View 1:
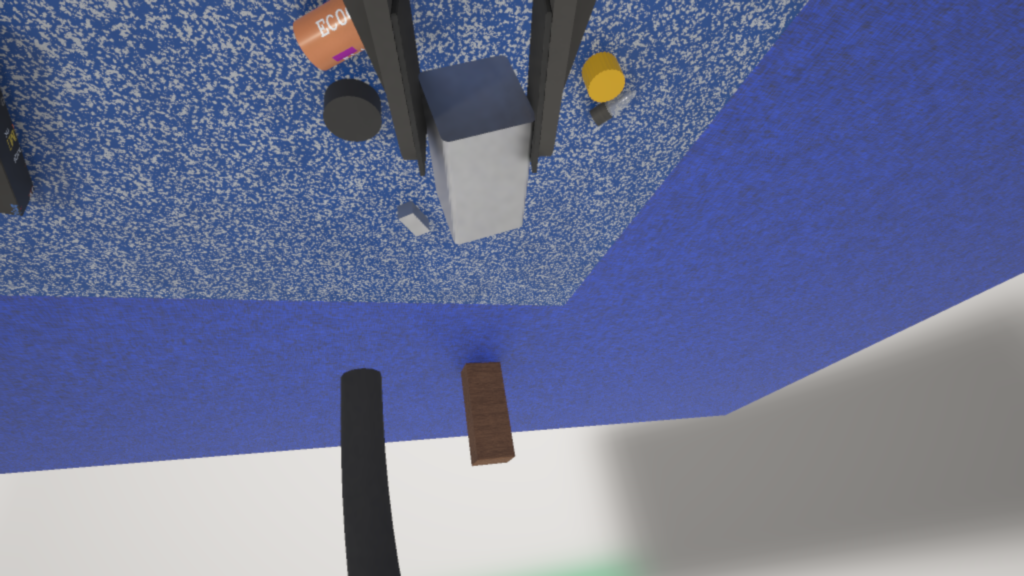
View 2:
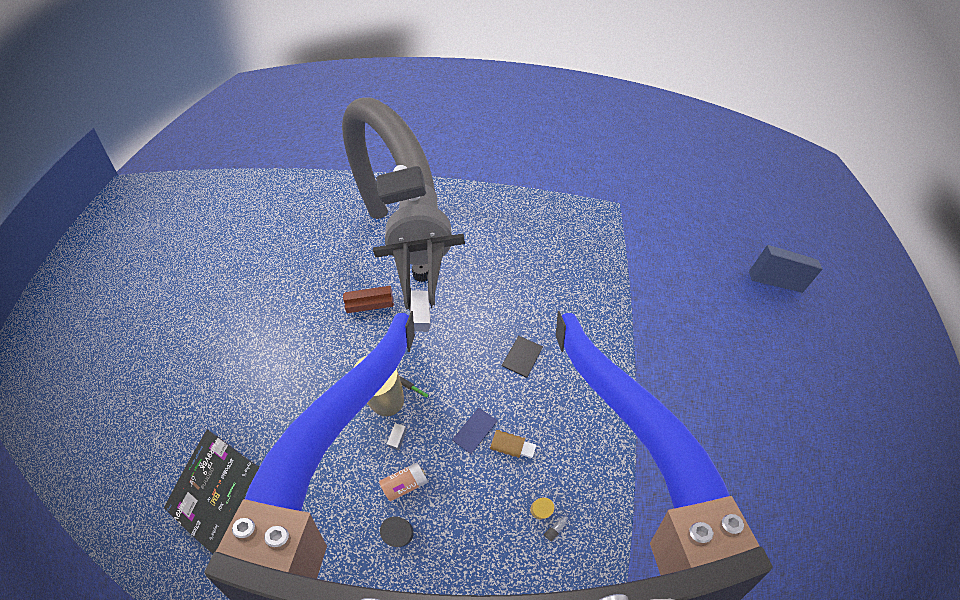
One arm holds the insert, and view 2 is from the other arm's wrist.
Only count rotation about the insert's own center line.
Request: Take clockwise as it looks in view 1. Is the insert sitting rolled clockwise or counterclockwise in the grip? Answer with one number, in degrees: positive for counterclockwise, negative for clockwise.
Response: 16
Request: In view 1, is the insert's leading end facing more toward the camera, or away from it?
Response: away
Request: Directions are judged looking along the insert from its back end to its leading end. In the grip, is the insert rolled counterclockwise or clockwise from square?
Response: counterclockwise
